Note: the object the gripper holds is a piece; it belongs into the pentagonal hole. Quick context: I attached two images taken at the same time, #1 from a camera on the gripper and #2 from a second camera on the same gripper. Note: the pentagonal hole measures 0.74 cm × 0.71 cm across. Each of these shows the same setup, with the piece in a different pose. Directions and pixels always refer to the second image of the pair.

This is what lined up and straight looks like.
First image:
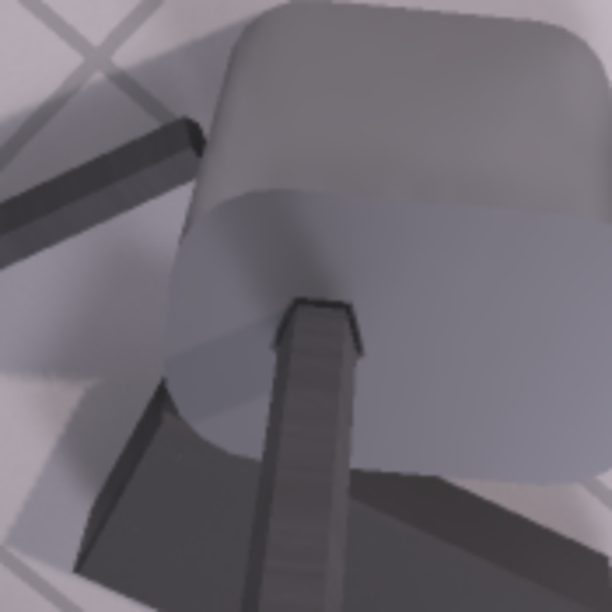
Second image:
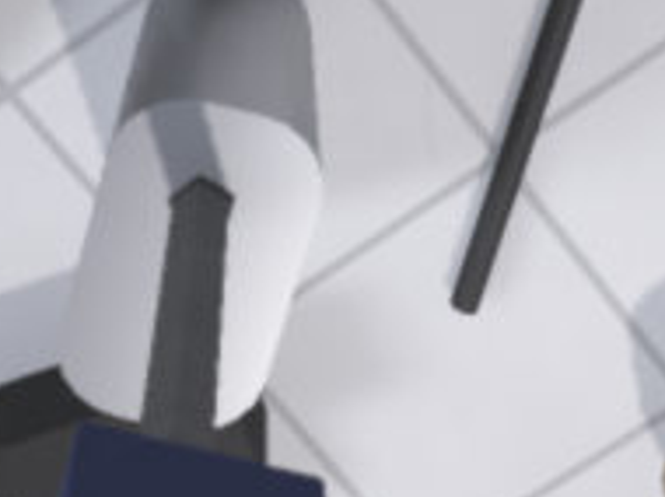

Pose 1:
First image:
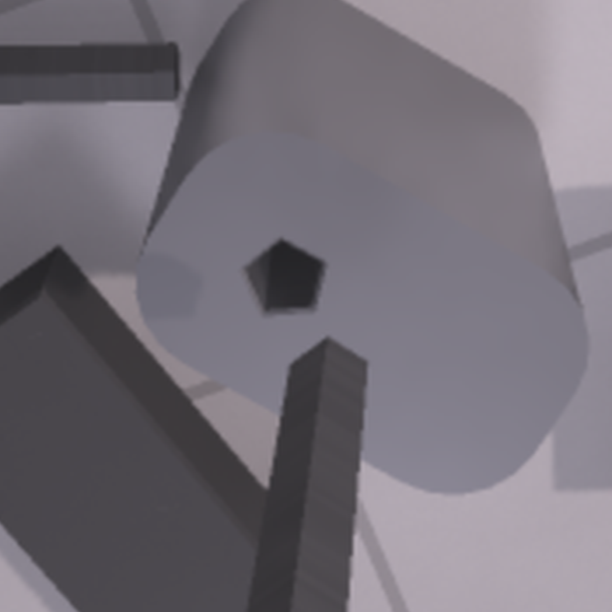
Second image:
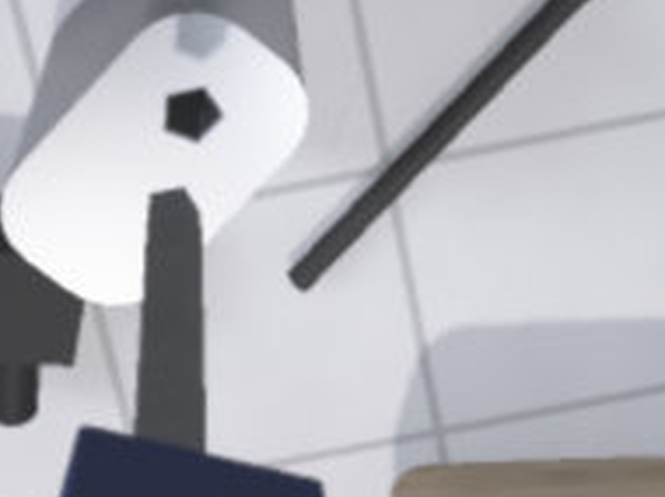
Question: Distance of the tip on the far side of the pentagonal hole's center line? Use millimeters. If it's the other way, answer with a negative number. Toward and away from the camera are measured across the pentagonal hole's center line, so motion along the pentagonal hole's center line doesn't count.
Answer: 4.4

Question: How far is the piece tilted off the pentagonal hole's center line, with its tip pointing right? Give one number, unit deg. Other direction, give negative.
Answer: -2

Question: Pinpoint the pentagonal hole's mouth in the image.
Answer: (191, 114)

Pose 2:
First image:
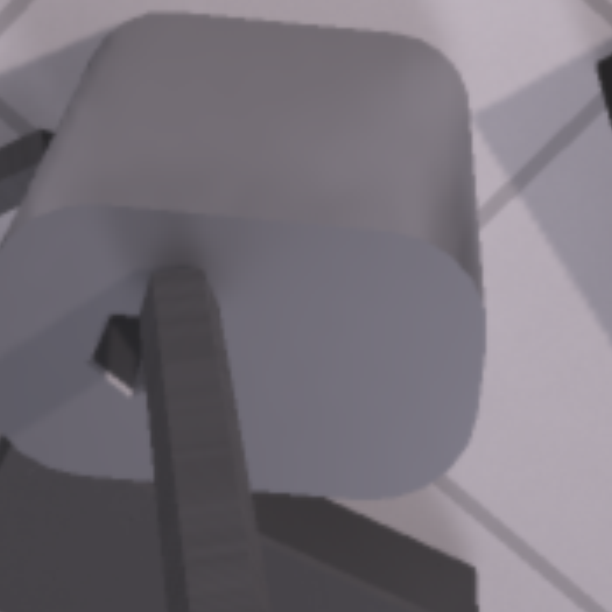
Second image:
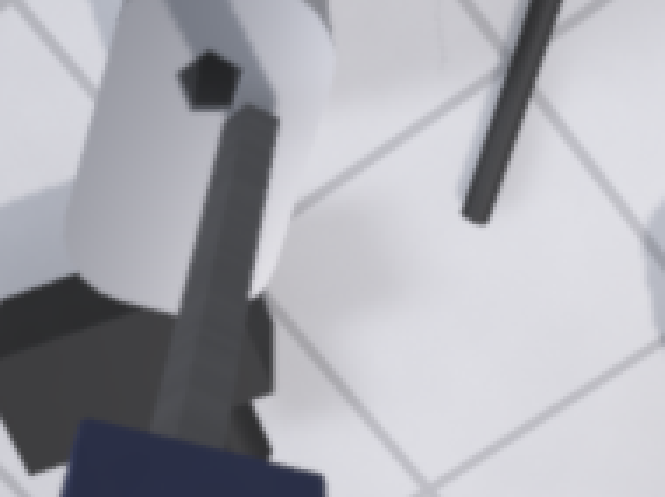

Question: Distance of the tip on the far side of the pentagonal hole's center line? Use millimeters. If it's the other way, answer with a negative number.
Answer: 4.6

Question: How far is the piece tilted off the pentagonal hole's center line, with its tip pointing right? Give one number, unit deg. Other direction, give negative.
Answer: 5

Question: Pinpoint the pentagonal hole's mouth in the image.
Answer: (211, 82)

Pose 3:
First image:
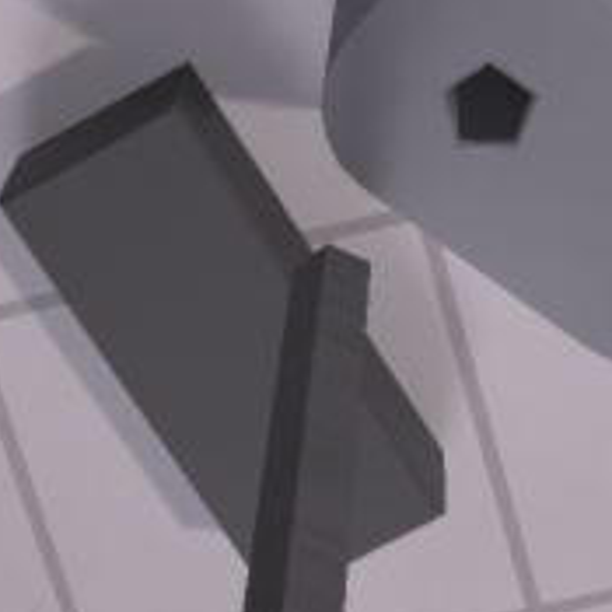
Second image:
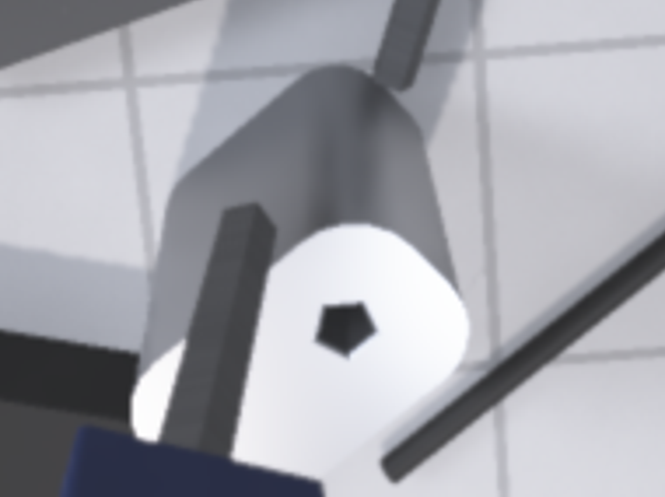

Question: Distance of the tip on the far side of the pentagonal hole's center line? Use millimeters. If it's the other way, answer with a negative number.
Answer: -15.6

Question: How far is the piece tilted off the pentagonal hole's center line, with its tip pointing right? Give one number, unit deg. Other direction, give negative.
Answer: 5

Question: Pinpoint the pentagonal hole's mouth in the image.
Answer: (346, 329)

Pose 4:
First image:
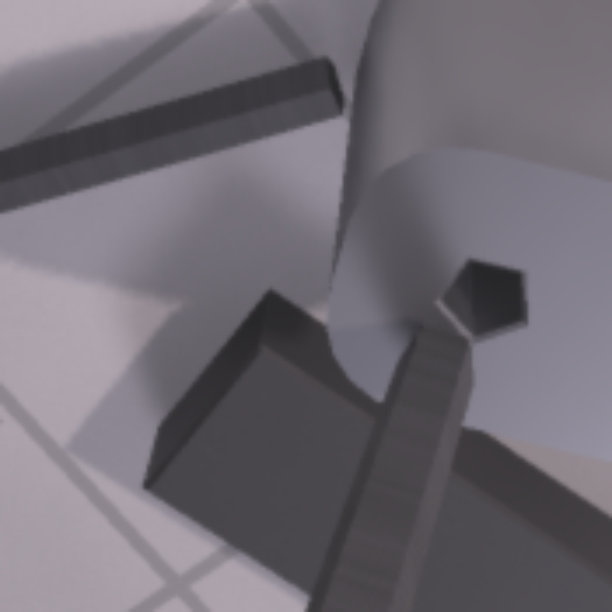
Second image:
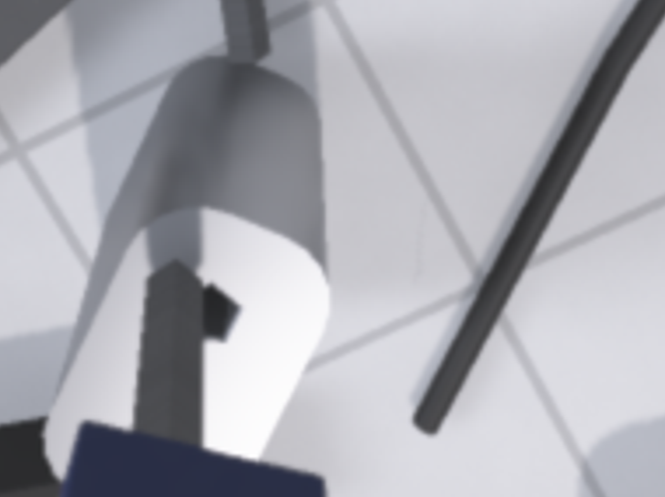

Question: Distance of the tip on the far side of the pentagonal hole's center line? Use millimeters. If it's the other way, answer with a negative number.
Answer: -4.1

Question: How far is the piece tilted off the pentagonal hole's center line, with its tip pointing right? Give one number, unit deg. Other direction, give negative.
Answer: -3

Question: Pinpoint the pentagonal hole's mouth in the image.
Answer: (208, 314)

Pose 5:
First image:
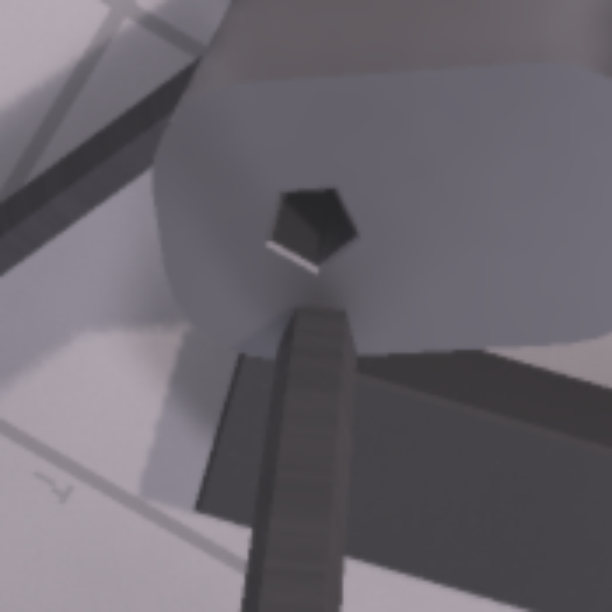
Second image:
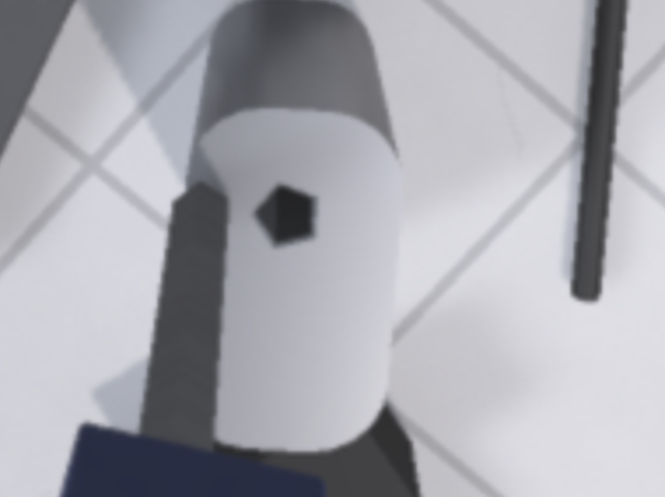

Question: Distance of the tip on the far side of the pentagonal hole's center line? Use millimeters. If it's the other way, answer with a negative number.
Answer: -0.5

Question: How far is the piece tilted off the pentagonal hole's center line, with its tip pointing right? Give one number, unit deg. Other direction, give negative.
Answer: -1

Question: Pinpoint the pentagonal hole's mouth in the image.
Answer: (287, 216)
